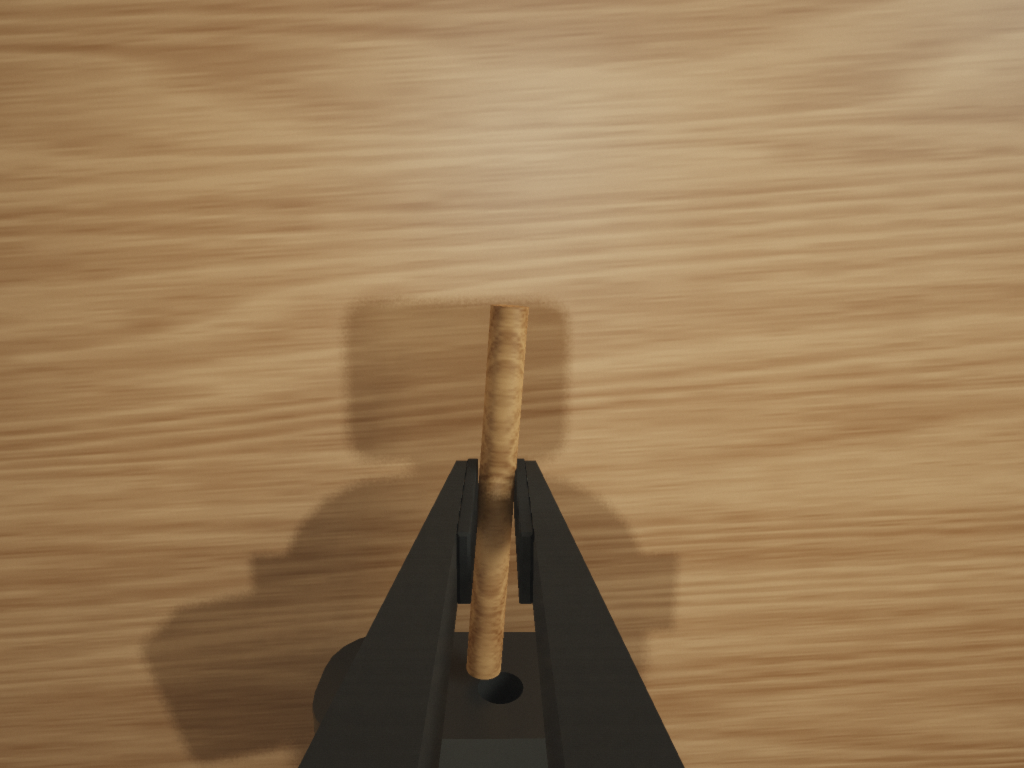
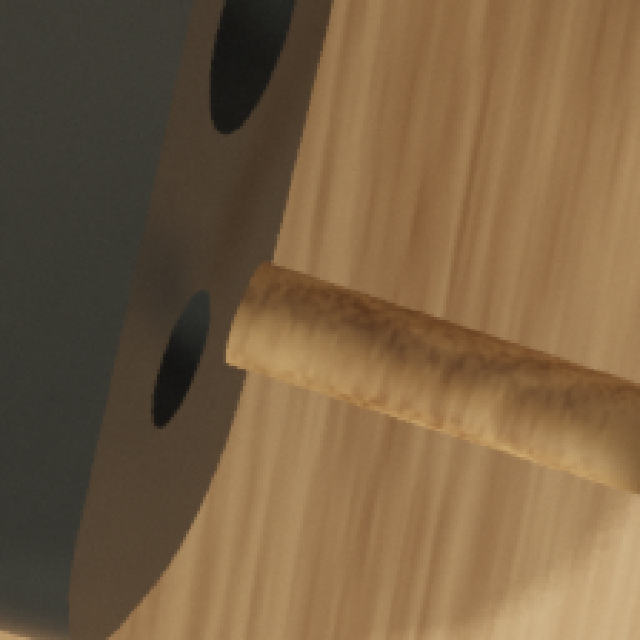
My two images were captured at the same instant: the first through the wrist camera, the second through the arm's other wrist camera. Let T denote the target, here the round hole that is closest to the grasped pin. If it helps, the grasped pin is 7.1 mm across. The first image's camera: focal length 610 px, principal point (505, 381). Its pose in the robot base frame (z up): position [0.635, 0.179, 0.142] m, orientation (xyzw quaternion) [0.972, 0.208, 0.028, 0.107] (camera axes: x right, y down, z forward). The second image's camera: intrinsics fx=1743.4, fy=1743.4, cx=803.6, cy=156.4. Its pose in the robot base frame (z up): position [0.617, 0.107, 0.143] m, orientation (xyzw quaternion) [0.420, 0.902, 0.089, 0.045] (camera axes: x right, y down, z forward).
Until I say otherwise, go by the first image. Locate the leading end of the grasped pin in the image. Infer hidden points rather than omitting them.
(483, 668)
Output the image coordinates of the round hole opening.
(500, 687)
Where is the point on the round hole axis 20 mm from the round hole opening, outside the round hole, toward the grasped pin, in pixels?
(500, 599)
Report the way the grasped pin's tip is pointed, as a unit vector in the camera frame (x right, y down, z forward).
[-0.07, 0.98, 0.17]
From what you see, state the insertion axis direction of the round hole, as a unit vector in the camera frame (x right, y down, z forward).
[0.00, 0.98, 0.22]
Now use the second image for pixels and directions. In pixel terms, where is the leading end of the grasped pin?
(246, 312)
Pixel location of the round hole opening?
(182, 358)
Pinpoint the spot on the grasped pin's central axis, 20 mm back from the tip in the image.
(534, 405)
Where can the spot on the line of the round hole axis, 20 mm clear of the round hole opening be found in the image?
(478, 438)
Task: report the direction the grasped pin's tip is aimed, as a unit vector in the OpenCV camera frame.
[-0.94, -0.33, -0.11]
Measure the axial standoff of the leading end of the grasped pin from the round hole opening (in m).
0.0029 m
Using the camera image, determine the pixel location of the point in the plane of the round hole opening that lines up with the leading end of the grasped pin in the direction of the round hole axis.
(204, 300)
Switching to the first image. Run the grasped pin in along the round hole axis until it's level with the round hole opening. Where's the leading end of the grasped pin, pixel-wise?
(483, 680)
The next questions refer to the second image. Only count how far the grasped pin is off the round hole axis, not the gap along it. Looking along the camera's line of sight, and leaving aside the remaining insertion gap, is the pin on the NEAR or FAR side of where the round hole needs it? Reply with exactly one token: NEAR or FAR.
FAR
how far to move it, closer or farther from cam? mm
closer, 0.6 mm
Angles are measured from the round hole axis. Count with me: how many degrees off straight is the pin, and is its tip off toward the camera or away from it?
4.0 degrees, toward the camera.
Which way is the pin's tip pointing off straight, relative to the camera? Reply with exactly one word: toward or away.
toward
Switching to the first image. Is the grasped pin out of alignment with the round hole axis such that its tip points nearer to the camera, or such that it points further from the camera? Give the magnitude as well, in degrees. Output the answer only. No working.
nearer, 2.6°
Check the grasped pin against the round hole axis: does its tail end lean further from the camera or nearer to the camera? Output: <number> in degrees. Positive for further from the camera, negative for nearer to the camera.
2.6
